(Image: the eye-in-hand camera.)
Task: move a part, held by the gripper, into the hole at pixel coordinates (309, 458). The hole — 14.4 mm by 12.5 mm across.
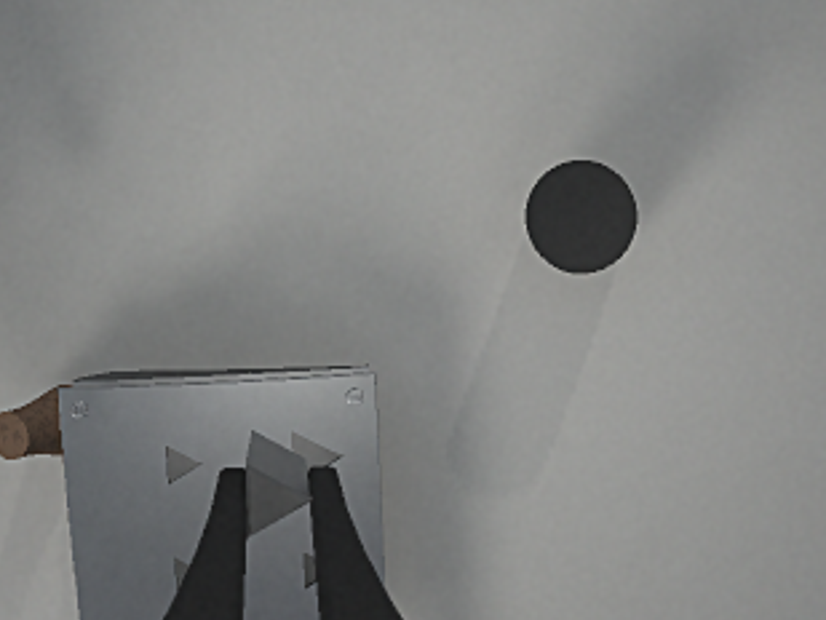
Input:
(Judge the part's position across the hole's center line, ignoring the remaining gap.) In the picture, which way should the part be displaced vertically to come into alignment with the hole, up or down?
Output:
Down

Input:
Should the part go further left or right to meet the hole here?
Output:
right
